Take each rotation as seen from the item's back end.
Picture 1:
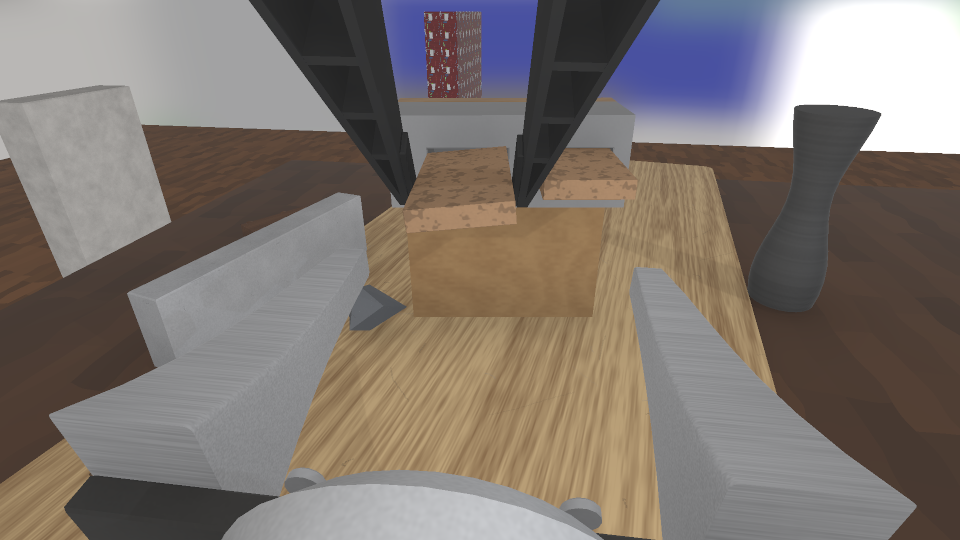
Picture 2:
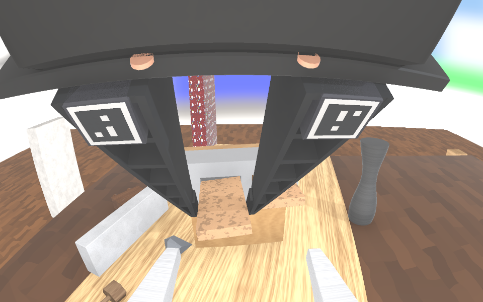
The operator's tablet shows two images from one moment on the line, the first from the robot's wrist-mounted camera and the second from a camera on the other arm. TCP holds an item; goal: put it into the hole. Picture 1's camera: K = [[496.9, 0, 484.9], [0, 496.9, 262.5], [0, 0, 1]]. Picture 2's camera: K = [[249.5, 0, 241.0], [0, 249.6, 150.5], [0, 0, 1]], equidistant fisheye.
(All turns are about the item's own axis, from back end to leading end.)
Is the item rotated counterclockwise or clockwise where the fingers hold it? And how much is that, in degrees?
counterclockwise, 6°
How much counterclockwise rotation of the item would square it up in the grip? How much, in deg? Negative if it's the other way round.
-6
